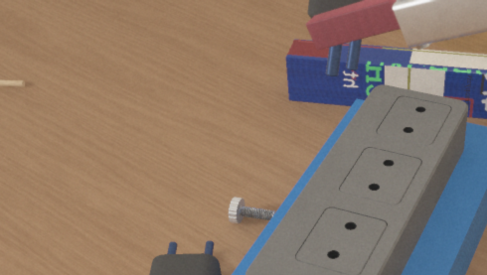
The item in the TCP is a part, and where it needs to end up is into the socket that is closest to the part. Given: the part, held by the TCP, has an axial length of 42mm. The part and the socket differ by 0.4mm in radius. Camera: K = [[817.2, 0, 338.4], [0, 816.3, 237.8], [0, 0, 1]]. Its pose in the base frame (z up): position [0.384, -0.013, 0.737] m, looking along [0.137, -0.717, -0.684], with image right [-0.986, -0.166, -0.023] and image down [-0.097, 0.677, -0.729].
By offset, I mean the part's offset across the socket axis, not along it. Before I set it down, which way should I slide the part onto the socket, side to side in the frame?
Left
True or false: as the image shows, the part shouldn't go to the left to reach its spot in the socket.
False
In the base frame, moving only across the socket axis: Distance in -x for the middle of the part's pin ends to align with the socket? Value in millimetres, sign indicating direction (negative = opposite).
-1
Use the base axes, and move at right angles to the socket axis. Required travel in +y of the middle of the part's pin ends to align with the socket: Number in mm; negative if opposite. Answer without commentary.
4
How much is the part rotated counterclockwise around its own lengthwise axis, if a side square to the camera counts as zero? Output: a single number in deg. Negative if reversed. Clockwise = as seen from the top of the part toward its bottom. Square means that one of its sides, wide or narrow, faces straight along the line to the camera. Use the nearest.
-20.7
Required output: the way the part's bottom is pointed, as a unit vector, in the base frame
[0.10, 0.38, -0.92]
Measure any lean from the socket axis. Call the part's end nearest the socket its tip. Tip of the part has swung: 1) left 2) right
1
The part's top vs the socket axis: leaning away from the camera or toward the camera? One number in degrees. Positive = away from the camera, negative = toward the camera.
21.3
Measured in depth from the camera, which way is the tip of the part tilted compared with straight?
Toward the camera
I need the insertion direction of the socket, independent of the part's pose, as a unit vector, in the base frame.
[0.00, 0.00, -1.00]
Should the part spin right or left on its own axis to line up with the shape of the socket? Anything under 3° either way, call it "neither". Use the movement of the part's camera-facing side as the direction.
neither
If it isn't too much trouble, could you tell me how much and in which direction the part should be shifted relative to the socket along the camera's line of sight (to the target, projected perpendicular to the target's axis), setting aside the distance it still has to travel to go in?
4 mm toward the camera
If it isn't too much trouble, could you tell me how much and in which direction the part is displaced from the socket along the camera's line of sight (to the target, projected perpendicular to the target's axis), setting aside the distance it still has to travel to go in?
4 mm away from the camera
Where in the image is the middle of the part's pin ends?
(341, 72)
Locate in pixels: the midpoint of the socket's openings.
(342, 240)
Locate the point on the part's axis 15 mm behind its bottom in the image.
(347, 30)
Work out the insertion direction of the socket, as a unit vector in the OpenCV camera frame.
[0.02, 0.73, 0.68]
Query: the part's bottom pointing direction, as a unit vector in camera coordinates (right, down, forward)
[-0.14, 0.92, 0.37]
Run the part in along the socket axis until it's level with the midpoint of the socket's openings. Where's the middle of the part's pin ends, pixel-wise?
(345, 233)
